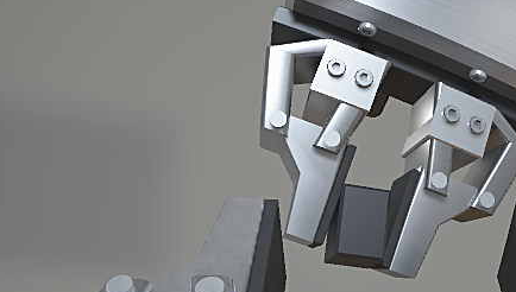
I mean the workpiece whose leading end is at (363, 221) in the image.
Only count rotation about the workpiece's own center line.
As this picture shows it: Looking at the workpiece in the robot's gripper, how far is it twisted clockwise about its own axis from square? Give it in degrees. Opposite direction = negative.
-12
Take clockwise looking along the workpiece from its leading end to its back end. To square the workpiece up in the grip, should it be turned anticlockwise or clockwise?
Clockwise
